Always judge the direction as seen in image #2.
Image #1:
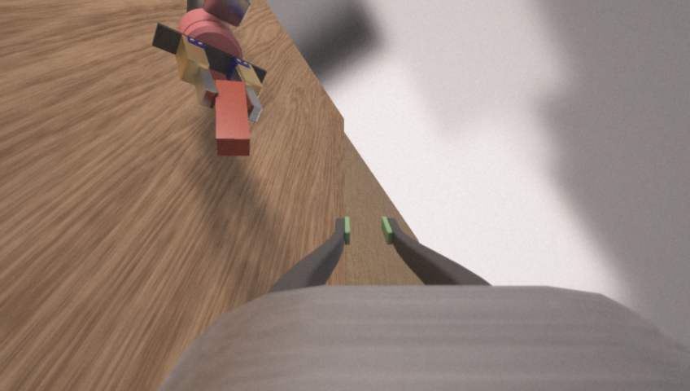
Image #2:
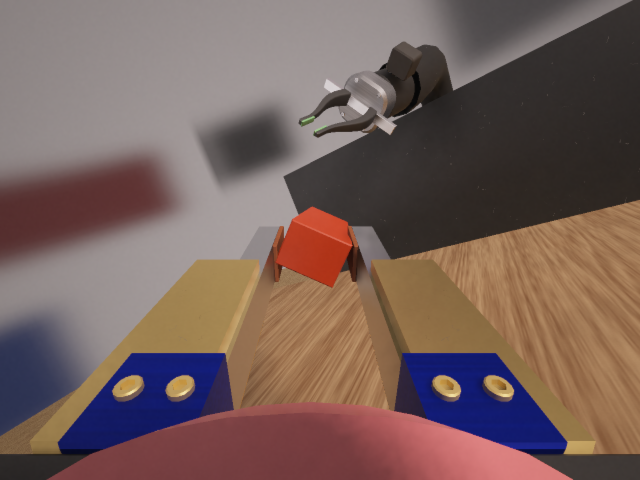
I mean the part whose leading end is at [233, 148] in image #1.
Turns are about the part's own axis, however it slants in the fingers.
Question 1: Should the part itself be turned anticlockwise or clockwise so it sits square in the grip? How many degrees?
anticlockwise, 23.2°
